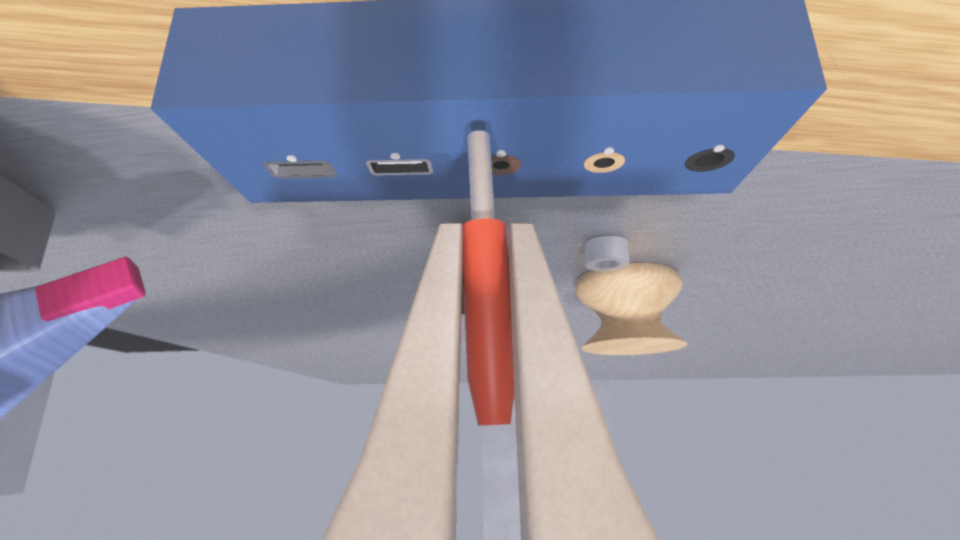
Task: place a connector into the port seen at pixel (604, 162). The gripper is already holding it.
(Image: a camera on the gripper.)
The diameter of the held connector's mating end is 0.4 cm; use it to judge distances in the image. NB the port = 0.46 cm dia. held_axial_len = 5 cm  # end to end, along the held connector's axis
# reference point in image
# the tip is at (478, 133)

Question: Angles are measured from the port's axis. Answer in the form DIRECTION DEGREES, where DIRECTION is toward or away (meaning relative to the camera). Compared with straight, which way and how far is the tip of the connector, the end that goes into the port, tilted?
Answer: toward 2.1

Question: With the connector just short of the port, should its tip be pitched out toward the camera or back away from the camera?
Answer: Back away from the camera

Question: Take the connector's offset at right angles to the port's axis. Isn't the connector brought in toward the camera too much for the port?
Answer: Yes

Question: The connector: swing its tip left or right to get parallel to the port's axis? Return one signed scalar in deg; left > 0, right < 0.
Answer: -2.5

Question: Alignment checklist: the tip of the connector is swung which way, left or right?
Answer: left
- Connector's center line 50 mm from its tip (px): (494, 424)
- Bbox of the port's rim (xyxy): [593, 157, 615, 168]
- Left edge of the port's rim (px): (593, 163)
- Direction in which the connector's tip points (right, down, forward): [-0.05, -0.96, 0.29]
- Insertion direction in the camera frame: [0.00, -0.95, 0.32]
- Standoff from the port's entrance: 4.0 mm
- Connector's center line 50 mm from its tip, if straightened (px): (478, 424)
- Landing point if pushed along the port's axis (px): (478, 114)
